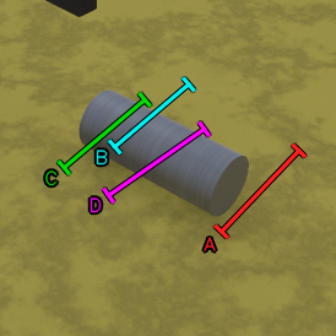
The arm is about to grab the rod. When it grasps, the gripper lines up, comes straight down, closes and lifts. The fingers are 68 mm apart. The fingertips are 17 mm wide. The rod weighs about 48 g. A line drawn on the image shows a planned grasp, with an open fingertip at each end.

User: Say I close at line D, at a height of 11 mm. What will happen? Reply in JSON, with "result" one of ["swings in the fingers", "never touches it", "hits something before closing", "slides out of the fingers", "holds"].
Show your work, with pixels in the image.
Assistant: Open fingertips: [108, 195] and [204, 129]
Way in: clear.
The fingers overlap it by 19 mm from their tips.
Width at the pads: 29 mm
Once gripped, the pads press on it head-on.
Weight: about 48 g
Center of mass: [161, 150], 1 mm horizontally from the middle of where it's gripped
The pads can hold that.
Answer: {"result": "holds"}
